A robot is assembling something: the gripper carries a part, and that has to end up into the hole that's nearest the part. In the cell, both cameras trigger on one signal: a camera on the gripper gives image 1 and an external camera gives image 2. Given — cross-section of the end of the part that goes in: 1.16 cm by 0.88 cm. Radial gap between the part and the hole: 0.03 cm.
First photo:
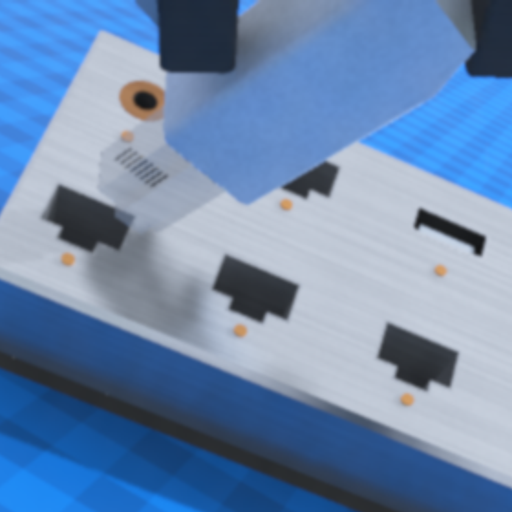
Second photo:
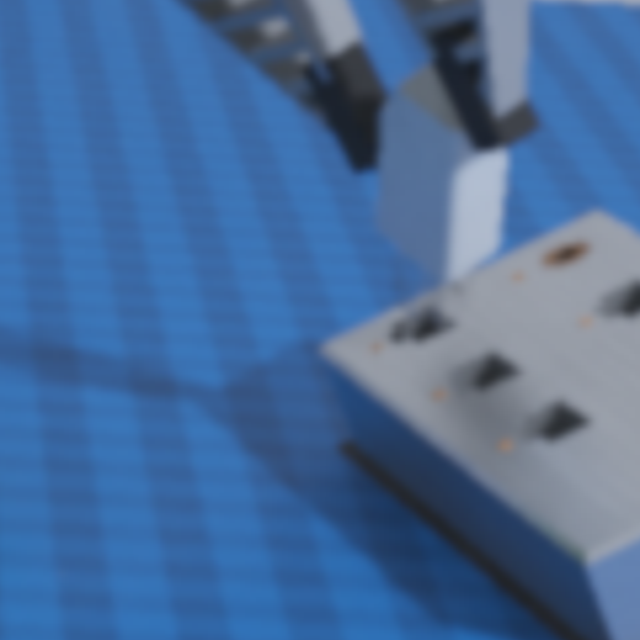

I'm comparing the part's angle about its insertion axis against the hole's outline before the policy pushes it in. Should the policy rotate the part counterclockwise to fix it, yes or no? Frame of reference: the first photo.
No.

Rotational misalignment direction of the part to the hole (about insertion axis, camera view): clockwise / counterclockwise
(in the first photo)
counterclockwise

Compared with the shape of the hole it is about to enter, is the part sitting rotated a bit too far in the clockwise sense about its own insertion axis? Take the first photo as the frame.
No

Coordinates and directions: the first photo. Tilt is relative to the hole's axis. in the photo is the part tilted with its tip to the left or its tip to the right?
left

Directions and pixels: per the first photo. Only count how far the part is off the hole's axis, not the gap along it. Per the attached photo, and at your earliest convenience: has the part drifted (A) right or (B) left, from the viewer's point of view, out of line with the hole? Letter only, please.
A

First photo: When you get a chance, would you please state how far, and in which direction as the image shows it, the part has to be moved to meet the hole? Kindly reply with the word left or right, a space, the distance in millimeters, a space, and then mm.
left 5.0 mm

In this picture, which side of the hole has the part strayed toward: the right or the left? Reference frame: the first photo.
It has strayed toward the right.
